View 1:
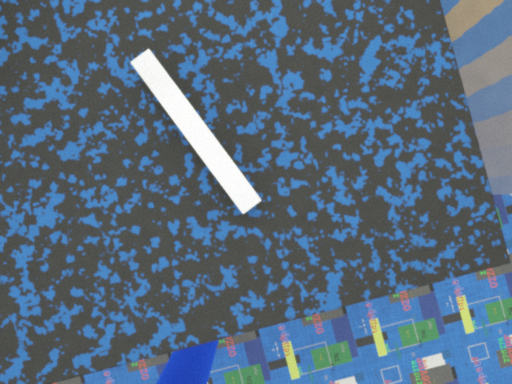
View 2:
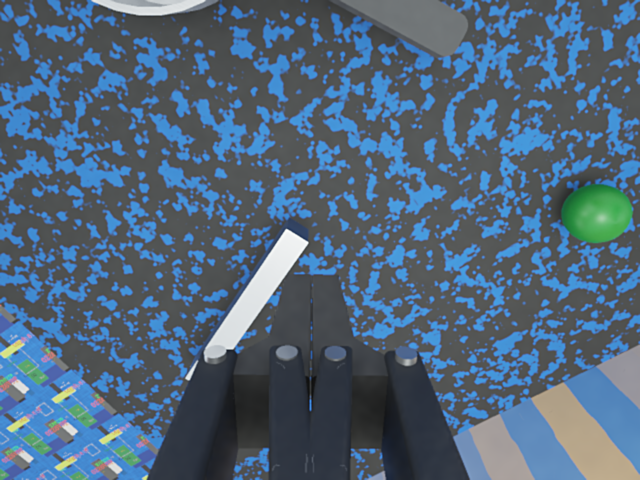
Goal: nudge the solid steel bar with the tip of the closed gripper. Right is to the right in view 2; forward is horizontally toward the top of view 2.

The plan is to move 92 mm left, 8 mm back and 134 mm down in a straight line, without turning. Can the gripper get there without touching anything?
Yes
